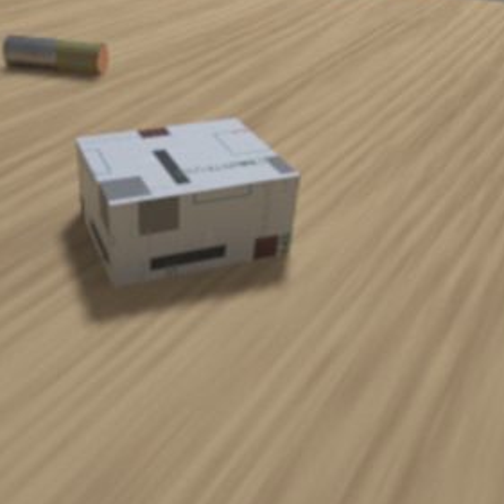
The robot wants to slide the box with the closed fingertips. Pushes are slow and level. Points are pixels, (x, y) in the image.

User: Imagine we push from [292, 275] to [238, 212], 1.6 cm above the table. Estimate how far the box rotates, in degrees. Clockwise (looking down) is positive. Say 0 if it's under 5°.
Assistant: -11
